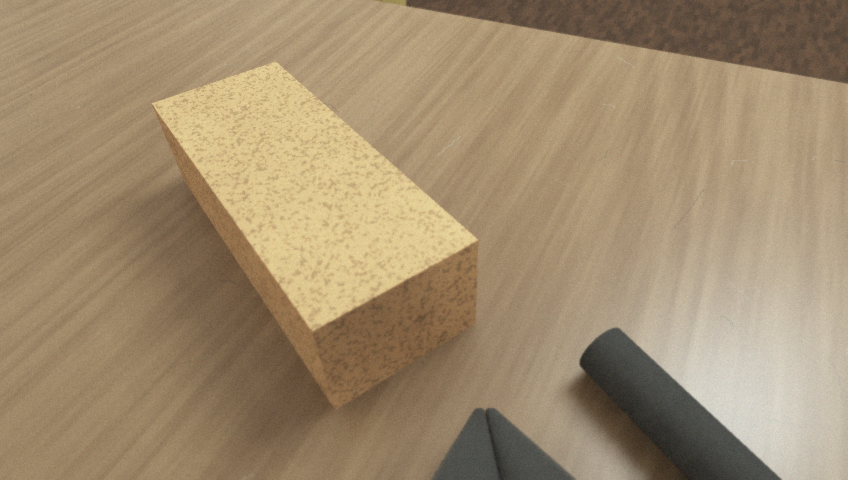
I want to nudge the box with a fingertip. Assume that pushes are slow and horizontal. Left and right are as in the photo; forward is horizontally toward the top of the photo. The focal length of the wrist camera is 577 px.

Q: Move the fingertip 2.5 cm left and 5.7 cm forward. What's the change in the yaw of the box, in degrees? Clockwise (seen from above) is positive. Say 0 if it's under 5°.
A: -8

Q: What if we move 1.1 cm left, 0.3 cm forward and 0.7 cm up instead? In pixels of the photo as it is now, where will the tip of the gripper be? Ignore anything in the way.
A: (443, 410)

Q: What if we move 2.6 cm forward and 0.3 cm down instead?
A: (478, 359)
